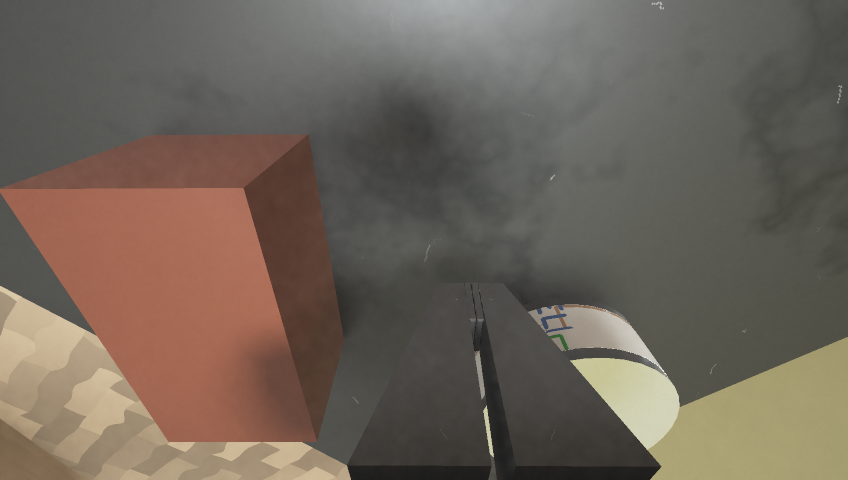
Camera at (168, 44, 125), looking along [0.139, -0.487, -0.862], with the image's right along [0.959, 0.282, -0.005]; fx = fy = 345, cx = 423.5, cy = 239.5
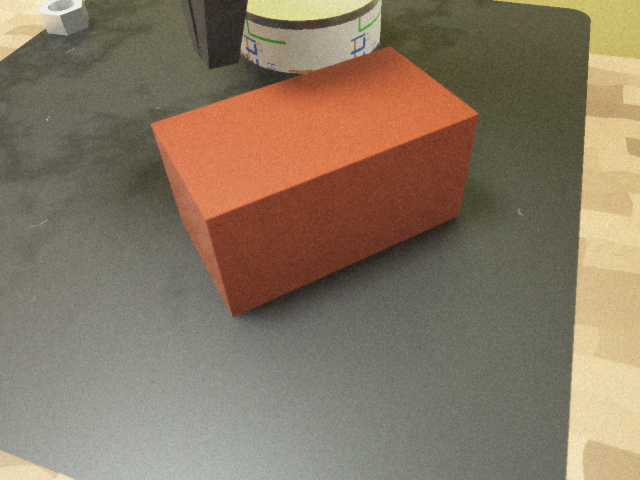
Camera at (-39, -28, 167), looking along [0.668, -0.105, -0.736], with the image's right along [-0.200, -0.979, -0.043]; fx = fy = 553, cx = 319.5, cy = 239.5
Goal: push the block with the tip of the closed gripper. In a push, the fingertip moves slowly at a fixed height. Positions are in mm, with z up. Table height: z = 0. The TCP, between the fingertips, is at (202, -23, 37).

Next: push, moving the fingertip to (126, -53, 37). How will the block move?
It slides along with almost no turn.
